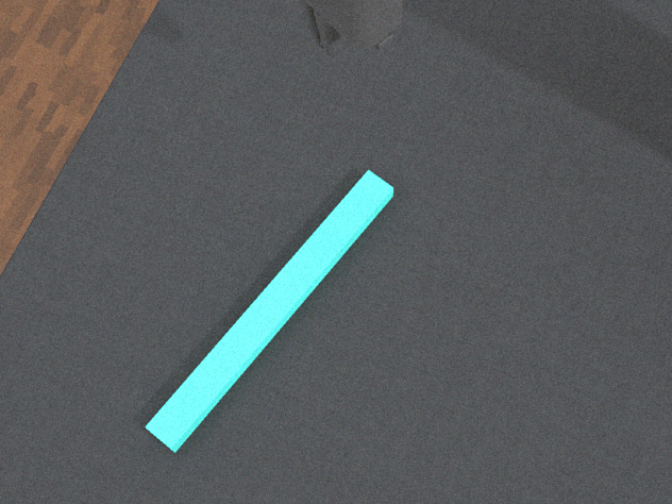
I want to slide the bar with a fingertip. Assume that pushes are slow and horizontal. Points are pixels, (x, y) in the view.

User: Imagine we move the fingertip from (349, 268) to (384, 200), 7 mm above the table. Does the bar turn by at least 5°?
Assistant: No
